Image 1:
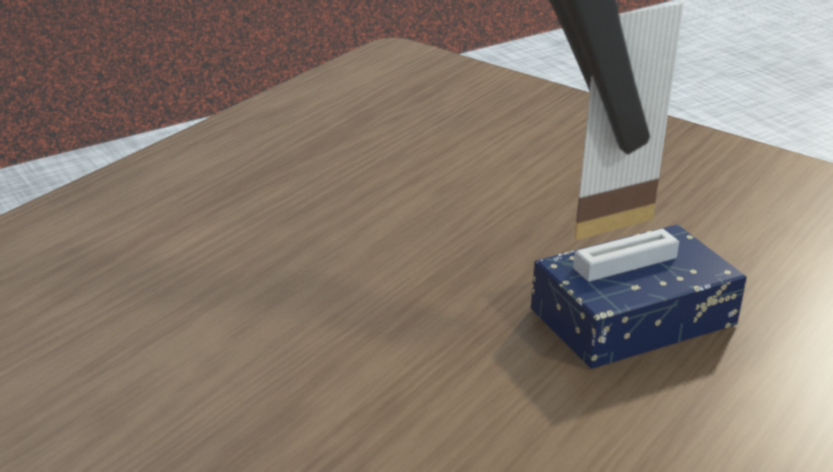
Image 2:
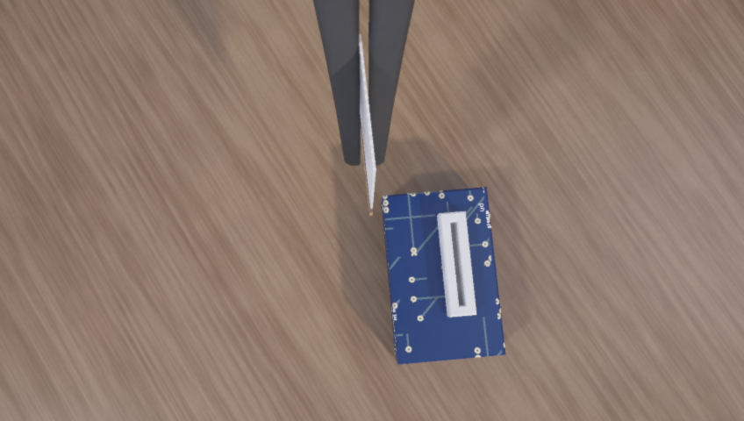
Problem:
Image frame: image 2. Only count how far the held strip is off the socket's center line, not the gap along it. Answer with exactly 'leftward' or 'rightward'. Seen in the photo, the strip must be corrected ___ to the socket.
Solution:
rightward
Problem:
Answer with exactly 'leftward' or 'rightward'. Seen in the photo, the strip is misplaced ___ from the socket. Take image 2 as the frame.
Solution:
leftward
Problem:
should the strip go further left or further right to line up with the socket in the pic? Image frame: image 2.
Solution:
further right
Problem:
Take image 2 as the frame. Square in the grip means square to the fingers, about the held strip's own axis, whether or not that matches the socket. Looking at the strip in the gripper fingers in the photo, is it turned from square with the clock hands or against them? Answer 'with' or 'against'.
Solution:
against
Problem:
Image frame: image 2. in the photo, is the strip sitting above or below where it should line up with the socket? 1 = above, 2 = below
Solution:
1
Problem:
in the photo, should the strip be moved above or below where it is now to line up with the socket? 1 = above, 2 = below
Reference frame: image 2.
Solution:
2
